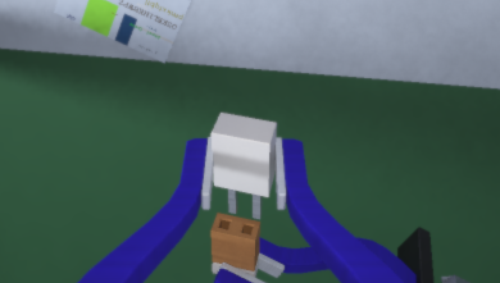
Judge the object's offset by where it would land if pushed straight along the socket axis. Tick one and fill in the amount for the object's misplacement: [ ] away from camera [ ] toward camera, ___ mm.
Toward camera, 3.2 mm

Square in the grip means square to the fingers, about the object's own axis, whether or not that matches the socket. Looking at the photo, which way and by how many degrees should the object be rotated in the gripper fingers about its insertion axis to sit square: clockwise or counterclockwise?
counterclockwise, 15°

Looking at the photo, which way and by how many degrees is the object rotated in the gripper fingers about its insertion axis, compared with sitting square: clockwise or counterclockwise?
clockwise, 15°

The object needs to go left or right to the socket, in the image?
Left

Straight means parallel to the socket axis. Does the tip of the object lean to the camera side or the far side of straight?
It leans to the far side, by 3°.

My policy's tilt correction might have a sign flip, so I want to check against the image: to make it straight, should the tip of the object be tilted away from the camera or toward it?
The tip should be tilted toward the camera.
